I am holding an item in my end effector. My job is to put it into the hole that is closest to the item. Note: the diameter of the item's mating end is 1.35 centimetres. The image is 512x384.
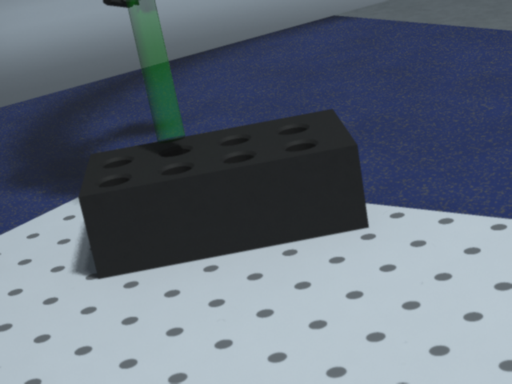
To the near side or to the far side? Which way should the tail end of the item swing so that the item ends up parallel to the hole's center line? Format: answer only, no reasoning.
near side

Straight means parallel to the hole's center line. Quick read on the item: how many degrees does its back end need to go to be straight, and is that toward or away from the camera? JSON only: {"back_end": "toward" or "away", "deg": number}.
{"back_end": "toward", "deg": 21}

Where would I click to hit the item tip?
[171, 140]

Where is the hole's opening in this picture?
[175, 151]

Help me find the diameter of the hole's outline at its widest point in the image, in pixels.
30 px

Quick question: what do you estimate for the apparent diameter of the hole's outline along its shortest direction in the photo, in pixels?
8 px

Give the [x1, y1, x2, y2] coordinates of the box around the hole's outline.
[161, 146, 190, 156]

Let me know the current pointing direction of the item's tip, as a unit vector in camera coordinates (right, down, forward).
[0.22, 0.98, -0.02]

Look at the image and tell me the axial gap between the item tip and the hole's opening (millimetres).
5 mm

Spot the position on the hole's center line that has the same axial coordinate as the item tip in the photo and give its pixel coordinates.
[173, 140]

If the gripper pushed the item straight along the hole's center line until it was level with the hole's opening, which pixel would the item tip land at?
[174, 150]

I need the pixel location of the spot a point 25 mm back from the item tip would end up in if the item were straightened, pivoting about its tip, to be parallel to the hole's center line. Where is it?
[161, 90]
